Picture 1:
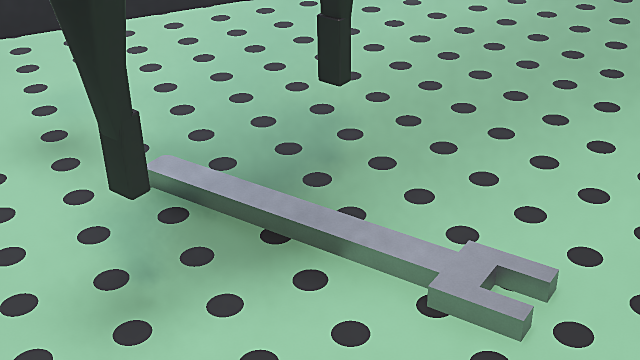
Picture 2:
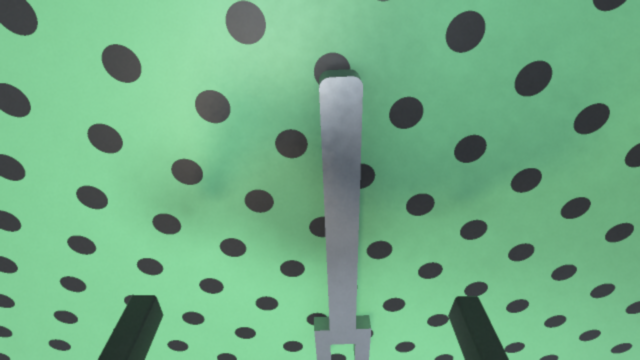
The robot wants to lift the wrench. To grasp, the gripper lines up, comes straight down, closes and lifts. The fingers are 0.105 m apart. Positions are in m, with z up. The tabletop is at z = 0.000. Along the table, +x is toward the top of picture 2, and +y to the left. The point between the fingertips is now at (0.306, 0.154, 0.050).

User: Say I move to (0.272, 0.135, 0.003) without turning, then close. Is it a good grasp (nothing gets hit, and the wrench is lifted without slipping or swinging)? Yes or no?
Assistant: Yes

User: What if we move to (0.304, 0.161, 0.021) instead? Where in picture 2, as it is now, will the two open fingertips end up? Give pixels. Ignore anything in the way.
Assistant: (171, 250) and (411, 252)
